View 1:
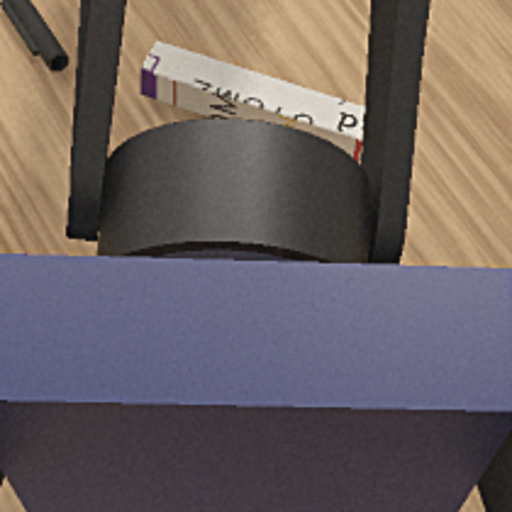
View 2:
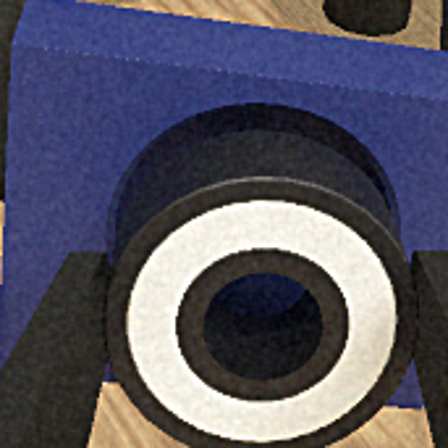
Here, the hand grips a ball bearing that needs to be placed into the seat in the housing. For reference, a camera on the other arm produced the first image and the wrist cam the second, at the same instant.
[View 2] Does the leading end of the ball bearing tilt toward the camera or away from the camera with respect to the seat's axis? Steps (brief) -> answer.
Leading end at [257, 268]
10 mm back along its center line: [260, 300]
If it were straight, that would be at [261, 308]
The difference has a component of 7.4 px toward the camera
At about 6.52 px/mm, that's 7.4 / 6.52 = 1.1 mm
Its rear end leans asin(1.1 / 10) = 6° that way, so its leading end points away from the camera
So: Away
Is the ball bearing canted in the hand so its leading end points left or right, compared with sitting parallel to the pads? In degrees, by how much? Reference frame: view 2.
Left, 2°
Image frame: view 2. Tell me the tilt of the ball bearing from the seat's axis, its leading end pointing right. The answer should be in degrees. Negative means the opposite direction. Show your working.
Leading end at [257, 268]
10 mm back along its center line: [260, 300]
If it were straight, that would be at [261, 308]
The difference has a component of 0.1 px right
At about 7.72 px/mm, that's 0.1 / 7.72 = 0.0 mm
Its rear end leans asin(0.0 / 10) = 0° that way
So: 0
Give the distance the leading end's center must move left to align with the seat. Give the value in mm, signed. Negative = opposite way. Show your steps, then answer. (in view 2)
Leading end at [257, 268], seat at [254, 240]
Gap along the axis ≈ 7.7 mm
Pushed straight in, it lands at [255, 240]
Its miss has a component of 0.4 px right
Scale that way ≈ 7.05 px/mm
Offset = 0.4 / 7.05 = 0.1 mm
So: +0.1
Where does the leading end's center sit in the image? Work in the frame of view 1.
[232, 296]
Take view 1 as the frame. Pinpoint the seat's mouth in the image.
[231, 345]
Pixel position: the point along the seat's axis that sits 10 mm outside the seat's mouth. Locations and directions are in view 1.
[232, 283]
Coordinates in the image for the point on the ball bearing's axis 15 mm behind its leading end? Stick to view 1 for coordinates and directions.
[236, 201]
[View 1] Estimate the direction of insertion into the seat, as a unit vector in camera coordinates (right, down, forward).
[0.00, 0.94, -0.35]
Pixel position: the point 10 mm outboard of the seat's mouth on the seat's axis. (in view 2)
[258, 277]
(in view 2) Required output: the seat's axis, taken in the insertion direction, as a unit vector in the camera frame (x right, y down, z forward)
[-0.09, -0.53, 0.84]
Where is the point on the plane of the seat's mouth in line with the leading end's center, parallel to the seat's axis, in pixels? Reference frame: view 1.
[231, 345]
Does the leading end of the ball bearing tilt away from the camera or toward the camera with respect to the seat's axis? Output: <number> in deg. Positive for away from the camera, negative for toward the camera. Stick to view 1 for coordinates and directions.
+6
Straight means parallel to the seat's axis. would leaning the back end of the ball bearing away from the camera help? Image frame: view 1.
yes
